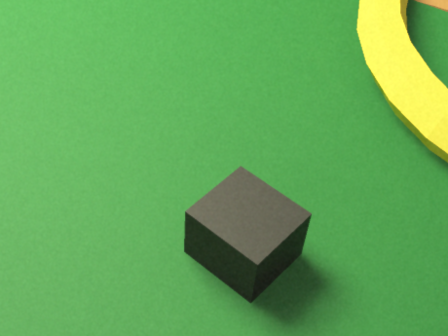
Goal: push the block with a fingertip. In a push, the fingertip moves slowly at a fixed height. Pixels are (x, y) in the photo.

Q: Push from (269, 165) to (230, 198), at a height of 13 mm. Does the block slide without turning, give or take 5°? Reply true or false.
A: false
